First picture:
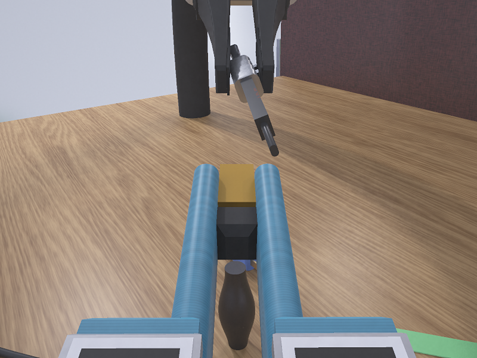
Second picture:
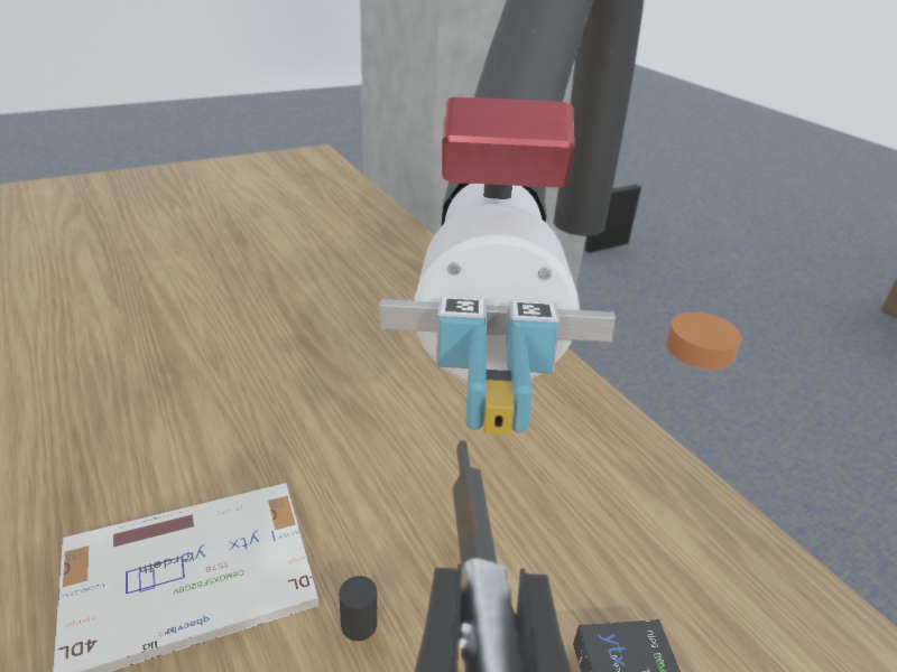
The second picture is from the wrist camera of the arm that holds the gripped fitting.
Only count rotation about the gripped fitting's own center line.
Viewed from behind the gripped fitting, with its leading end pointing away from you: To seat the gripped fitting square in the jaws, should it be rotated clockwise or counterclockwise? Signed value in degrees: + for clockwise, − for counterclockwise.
-20

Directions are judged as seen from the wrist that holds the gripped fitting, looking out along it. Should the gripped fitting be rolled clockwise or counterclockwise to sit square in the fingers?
Counterclockwise

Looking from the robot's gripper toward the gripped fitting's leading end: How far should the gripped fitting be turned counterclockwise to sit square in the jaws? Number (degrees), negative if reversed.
+20
